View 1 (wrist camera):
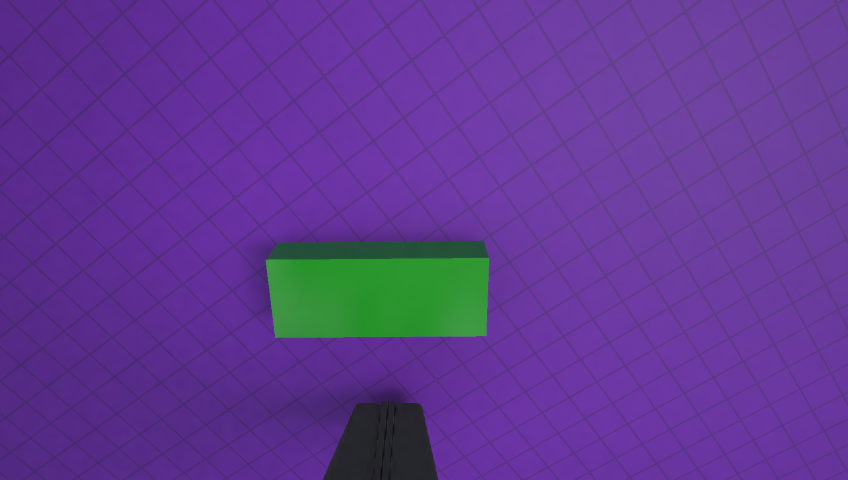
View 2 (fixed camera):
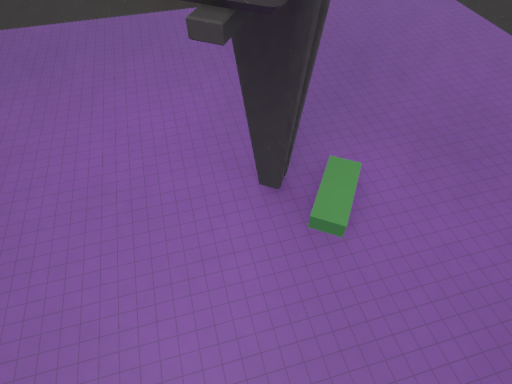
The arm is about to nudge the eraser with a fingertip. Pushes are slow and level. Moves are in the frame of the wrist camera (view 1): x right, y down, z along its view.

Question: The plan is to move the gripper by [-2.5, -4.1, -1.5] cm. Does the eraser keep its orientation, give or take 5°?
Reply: No
